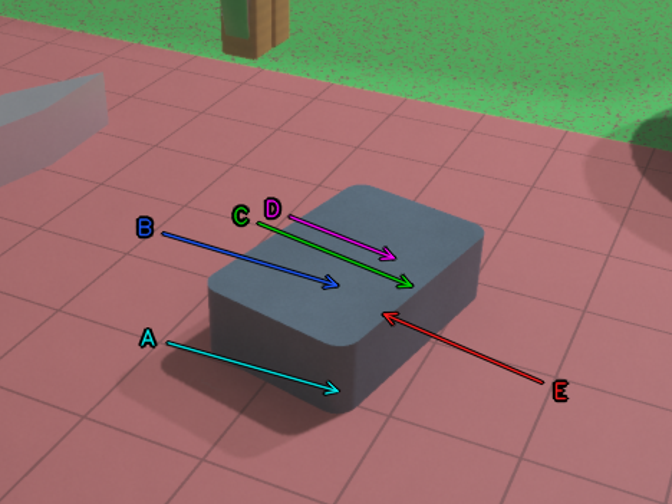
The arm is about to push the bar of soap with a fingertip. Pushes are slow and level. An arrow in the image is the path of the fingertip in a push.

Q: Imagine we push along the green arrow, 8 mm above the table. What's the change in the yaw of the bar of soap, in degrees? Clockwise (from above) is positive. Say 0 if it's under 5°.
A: 35
